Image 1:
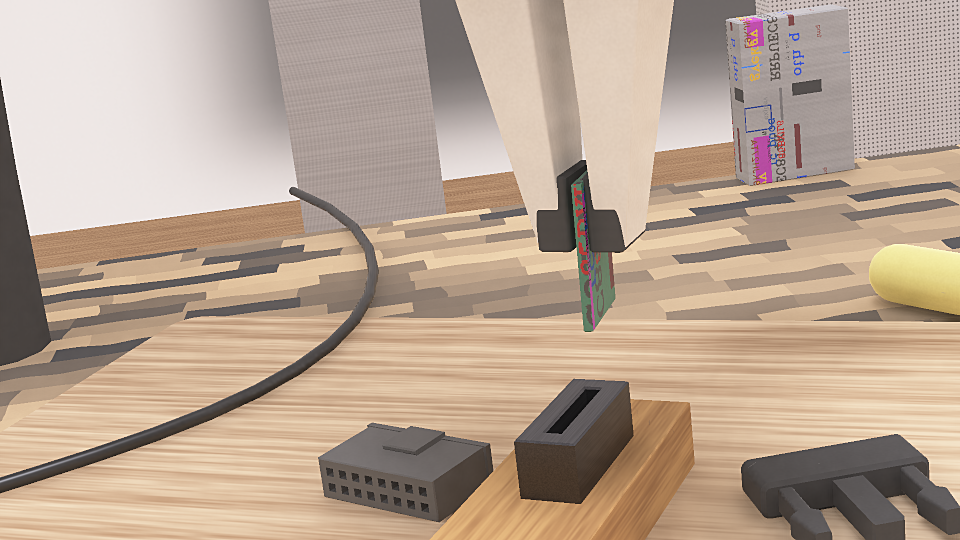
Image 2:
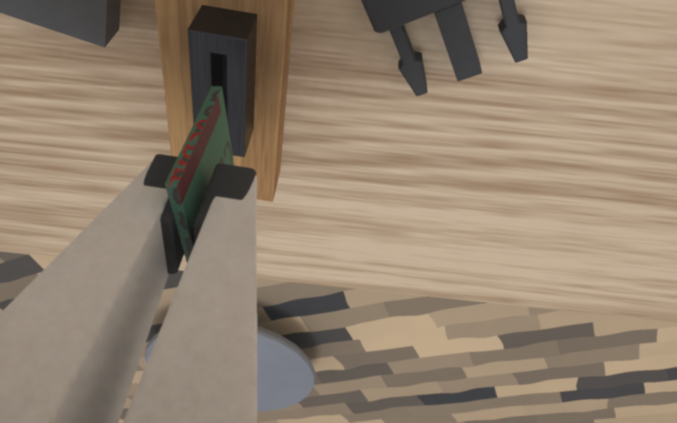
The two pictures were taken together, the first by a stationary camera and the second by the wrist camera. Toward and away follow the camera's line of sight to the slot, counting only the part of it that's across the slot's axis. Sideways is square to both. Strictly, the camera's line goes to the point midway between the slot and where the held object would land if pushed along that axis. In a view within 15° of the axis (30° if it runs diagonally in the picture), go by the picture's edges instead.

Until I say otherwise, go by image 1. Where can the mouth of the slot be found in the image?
[573, 409]
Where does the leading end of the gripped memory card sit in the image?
[600, 315]
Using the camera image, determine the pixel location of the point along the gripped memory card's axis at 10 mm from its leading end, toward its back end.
[596, 271]
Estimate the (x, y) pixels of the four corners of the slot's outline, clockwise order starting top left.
[585, 387], [600, 388], [560, 432], [544, 431]
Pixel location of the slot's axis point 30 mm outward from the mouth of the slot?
[559, 280]
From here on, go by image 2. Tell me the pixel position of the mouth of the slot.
[218, 100]
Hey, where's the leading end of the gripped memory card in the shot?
[225, 134]
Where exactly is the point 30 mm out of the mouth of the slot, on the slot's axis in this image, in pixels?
[185, 177]
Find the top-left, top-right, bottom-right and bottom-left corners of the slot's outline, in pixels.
[209, 53], [224, 56], [225, 140], [212, 138]
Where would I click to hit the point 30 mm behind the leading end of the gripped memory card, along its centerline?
[187, 229]
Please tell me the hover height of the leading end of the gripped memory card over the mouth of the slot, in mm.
20.3 mm
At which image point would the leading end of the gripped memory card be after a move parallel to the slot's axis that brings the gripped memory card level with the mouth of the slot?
[243, 85]
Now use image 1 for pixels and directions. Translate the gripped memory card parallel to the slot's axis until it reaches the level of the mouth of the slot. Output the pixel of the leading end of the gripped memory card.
[608, 401]
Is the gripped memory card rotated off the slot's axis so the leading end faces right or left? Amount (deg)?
Left, 0.8 deg
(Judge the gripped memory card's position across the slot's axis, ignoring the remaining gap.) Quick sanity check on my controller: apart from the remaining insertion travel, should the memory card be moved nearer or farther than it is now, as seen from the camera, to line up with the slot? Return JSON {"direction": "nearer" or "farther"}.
{"direction": "nearer"}
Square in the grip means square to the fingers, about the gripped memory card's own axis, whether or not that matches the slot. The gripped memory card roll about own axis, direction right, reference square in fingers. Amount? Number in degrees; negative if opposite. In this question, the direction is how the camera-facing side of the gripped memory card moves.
7.8
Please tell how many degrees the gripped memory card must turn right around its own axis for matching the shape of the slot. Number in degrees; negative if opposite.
-7.8
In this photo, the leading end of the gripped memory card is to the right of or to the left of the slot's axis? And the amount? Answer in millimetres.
Right, 8.0 mm
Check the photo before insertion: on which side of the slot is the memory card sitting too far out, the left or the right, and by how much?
The right, 8.0 mm
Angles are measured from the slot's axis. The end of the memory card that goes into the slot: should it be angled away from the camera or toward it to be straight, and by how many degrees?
Away from the camera, 1.9°
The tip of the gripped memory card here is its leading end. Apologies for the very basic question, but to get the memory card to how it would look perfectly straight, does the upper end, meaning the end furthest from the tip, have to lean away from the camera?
No
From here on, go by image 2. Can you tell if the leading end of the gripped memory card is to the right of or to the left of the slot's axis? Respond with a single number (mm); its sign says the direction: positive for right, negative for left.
4.3
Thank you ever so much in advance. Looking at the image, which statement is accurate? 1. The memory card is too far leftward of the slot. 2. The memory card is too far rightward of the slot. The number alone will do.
2
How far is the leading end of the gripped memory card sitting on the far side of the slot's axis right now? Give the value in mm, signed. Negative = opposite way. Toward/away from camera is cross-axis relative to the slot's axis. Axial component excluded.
-7.3
